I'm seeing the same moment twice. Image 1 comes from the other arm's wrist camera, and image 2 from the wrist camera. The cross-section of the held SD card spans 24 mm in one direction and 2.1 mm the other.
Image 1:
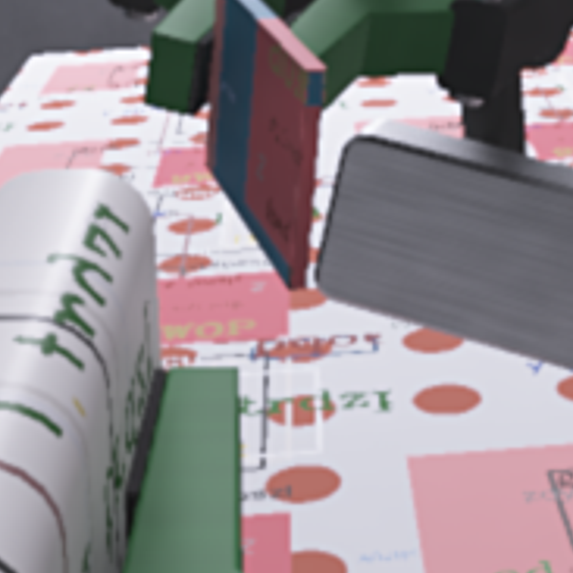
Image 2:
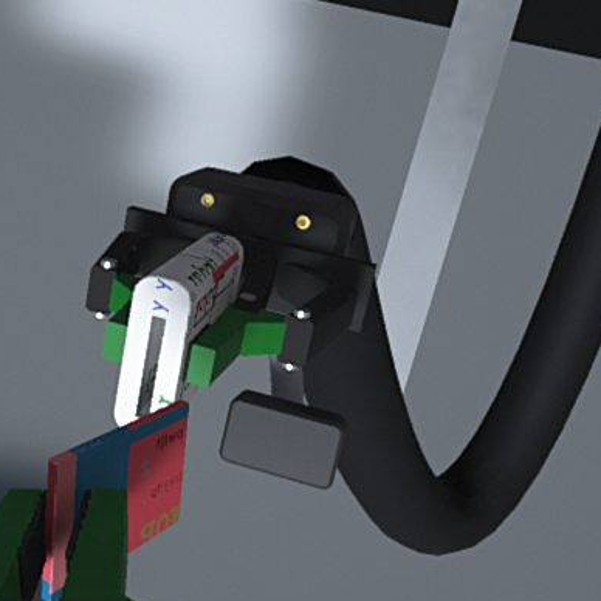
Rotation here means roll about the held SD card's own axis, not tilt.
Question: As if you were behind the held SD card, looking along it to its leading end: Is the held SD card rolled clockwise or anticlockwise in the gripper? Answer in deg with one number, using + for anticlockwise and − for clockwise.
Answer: -6
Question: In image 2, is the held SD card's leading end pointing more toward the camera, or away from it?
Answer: Away
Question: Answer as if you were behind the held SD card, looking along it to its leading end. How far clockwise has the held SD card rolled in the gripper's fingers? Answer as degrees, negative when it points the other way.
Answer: 6
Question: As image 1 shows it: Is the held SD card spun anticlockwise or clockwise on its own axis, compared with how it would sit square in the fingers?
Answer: Anticlockwise
